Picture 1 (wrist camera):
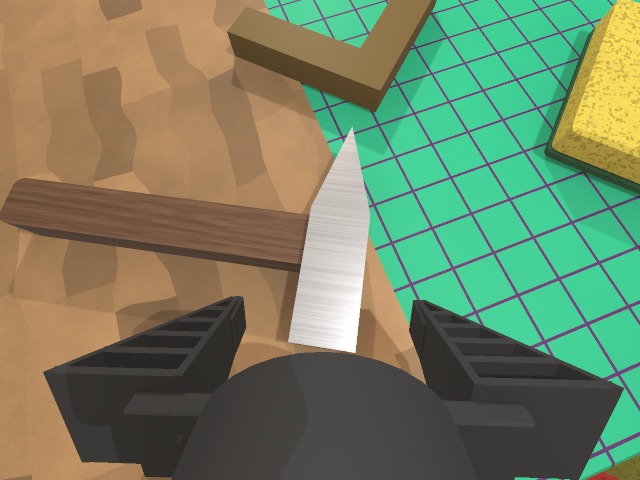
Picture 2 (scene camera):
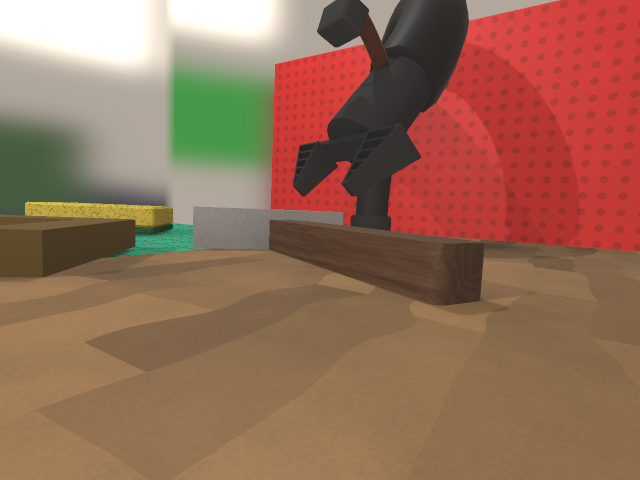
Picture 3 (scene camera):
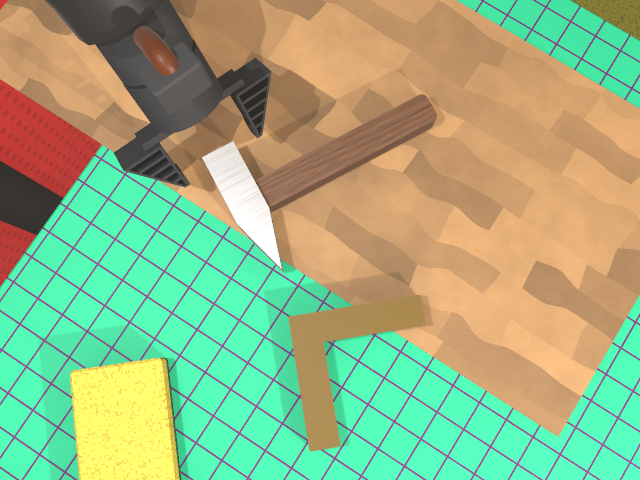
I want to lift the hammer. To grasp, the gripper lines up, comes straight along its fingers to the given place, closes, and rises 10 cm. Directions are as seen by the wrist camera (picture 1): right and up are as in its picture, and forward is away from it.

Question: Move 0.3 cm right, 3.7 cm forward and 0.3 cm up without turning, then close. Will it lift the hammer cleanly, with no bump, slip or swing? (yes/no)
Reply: yes

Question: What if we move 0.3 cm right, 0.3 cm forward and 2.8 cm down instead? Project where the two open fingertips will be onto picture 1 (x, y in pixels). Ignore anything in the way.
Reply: (254, 379) and (416, 384)
